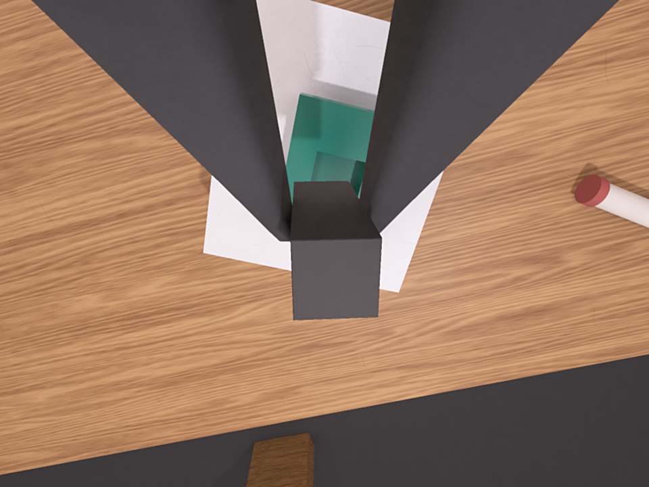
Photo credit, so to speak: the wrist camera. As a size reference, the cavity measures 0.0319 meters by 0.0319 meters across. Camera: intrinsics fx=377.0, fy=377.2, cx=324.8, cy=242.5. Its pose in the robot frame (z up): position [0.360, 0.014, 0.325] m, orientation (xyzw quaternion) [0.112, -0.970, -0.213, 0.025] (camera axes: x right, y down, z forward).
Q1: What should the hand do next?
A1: Tilt the gripped workpiece's tail end 4 deg left and 4 deg away from the camera, pivoting on its leading end. Twist it 13 deg clockwise, as seen from its tail end. Move the gripped workpiece 8.6 mm right and 5.1 mm away from the camera. Then guide it straight in.
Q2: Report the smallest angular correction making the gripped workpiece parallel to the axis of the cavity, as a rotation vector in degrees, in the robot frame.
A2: [-5, 3, 0]
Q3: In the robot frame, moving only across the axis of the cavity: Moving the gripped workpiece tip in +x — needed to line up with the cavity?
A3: No
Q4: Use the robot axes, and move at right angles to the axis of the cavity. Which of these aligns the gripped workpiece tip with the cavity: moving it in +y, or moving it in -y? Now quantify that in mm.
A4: +y, 2.6 mm
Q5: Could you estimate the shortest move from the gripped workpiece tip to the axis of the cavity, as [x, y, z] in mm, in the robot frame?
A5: [-9.7, 2.6, 0.0]
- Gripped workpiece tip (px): (321, 207)
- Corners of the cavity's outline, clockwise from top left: (317, 150), (367, 162), (354, 210), (306, 199)
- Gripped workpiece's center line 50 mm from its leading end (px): (329, 245)
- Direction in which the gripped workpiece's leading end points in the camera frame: [-0.06, -0.36, 0.93]
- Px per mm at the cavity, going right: 1.6
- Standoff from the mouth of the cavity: 62.4 mm
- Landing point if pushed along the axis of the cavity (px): (322, 174)
